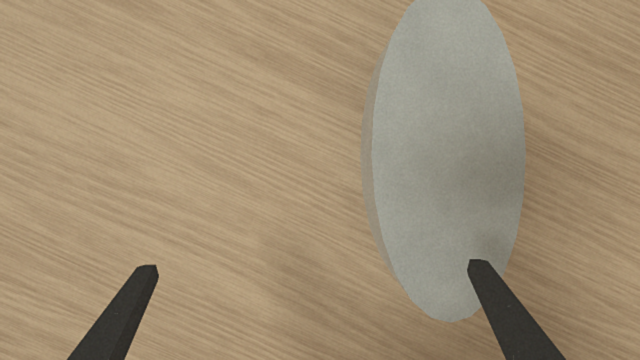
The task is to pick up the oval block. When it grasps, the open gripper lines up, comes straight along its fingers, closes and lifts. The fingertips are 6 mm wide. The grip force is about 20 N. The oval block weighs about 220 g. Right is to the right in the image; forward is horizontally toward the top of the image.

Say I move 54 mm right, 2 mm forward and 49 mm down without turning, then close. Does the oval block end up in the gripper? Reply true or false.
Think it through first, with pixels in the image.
Open fingertips: [333, 235] and [550, 232]
Their height above the table: 30 mm
Way in: clear.
The fingers overlap it by 12 mm from their tips.
Width at the pads: 53 mm
Once gripped, the pads press on it about 10° from head-on.
Weight: about 220 g
Center of mass: [434, 156]
The pads can hold that.
Answer: true
